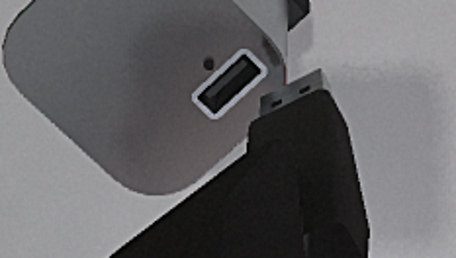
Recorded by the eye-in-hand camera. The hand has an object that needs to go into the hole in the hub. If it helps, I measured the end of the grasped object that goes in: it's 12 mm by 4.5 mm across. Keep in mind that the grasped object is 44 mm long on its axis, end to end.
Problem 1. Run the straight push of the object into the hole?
Not yet. Turn the object 17 degrees counterclockwise, as seen from its back end. Move the object 12.0 mm left and 1.9 mm away from the camera. Then push it straight in.
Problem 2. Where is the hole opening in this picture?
(229, 84)
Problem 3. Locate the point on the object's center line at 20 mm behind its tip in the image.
(299, 153)
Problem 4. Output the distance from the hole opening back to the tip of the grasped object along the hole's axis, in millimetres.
4.9
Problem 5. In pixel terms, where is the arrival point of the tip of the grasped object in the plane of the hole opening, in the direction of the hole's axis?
(295, 81)
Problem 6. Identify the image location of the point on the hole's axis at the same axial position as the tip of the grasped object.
(226, 95)
